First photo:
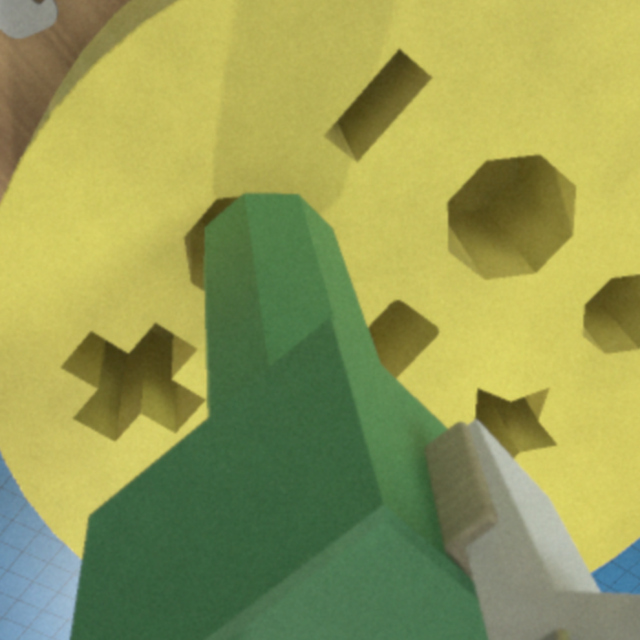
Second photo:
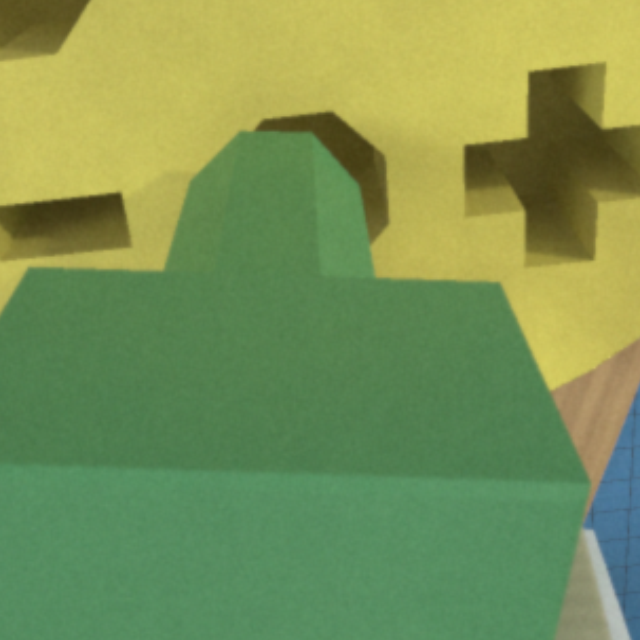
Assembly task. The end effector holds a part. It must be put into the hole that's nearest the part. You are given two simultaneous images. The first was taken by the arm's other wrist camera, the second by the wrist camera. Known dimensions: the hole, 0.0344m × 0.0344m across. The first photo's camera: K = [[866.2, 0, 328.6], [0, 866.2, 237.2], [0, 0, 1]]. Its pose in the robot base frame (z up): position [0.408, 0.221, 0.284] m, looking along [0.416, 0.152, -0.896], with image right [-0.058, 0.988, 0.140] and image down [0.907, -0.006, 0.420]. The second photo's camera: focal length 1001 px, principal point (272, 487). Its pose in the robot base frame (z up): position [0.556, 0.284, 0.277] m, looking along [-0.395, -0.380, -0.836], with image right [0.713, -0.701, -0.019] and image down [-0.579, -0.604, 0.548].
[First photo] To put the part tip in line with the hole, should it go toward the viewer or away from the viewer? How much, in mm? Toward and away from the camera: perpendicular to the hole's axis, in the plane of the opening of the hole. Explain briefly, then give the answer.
The first photo: tip at (268, 252), hole at (249, 252)
The second photo: tip at (273, 217), hole at (305, 199)
Let g be the gap along the axis, d the offset away from the first photo's camera, and s the offset to the right in the first photo
s ≈ 5.0 mm
In the first photo it looks 0.5 mm out along the axis: 0.44 g + 0.9 d - 0.02 s = 0.5
In the second photo it looks 3.2 mm out along the axis: 0.3 g - 0.74 d - 0.6 s = 3.2
Solving: g = 10.1 mm, d = -4.3 mm
So: away, 4.3 mm
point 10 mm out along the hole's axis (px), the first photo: (252, 269)
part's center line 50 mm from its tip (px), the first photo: (286, 354)
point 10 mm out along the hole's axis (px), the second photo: (306, 215)
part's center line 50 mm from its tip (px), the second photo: (268, 318)
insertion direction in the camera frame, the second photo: [0.02, -0.55, 0.84]
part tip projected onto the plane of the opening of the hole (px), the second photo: (274, 202)
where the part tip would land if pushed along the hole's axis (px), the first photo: (265, 236)
